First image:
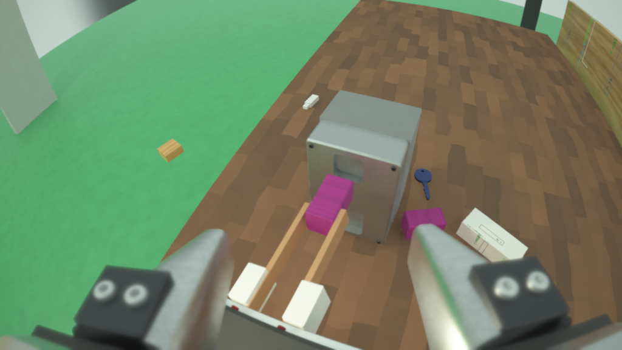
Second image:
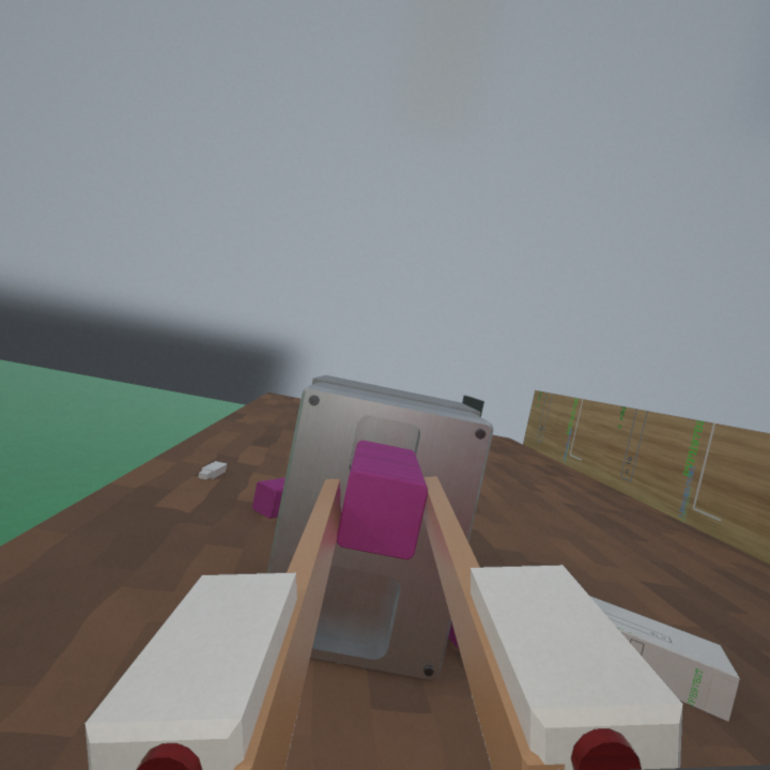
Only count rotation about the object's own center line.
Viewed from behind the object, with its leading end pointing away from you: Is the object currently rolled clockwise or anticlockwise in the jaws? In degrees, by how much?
Clockwise, 13 degrees
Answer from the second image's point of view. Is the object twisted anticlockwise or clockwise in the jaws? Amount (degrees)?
Clockwise, 13 degrees
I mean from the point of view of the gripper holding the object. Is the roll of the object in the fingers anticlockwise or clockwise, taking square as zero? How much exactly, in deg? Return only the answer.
Clockwise, 13 degrees
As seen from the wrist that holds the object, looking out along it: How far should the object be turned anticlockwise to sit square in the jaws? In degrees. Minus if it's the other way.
13
